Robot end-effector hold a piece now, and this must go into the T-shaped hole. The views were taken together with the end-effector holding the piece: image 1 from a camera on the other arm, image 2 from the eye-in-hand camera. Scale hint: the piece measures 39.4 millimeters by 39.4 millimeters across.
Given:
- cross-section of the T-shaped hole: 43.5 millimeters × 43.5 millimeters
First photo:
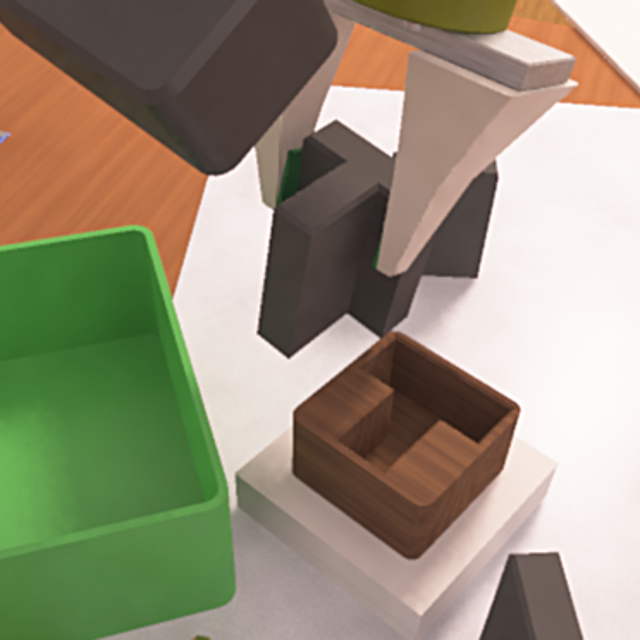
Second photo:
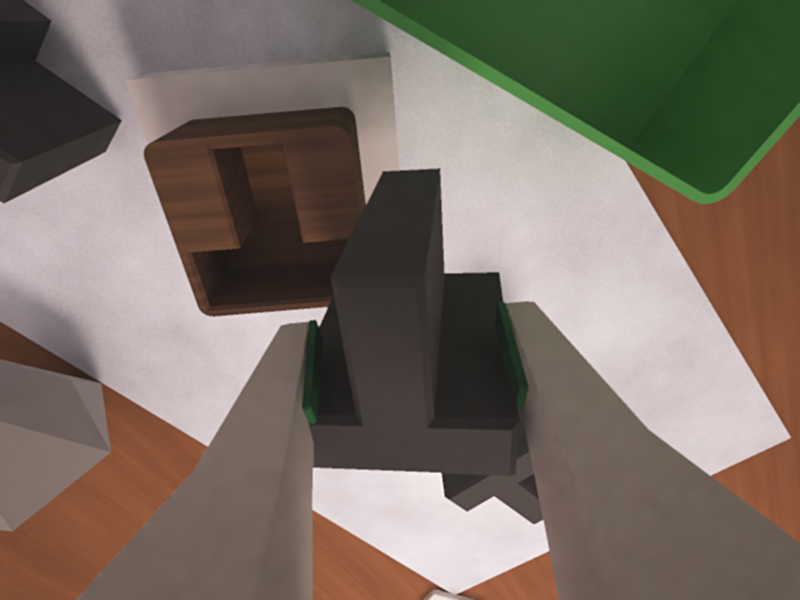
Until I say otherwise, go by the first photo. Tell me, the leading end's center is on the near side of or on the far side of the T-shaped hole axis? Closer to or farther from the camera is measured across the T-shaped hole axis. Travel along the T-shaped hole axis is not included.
far side
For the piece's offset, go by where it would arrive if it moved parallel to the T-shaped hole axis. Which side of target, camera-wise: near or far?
Far.
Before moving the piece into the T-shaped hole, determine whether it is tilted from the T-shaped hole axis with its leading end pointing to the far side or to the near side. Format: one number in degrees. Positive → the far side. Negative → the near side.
5
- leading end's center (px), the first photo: [316, 315]
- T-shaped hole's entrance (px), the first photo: [407, 410]
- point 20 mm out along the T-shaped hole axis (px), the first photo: [415, 362]
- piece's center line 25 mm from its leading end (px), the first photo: [329, 255]
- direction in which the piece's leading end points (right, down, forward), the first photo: [-0.15, 0.57, 0.81]
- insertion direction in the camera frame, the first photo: [-0.04, 0.66, 0.75]
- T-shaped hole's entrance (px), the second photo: [267, 231]
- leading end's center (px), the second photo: [417, 248]
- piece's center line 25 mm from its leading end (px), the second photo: [407, 302]
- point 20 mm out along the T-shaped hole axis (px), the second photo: [249, 267]
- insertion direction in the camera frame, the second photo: [-0.04, -0.52, 0.85]
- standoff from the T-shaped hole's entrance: 11 mm
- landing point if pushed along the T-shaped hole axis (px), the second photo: [414, 230]
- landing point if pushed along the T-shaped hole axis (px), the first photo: [315, 341]
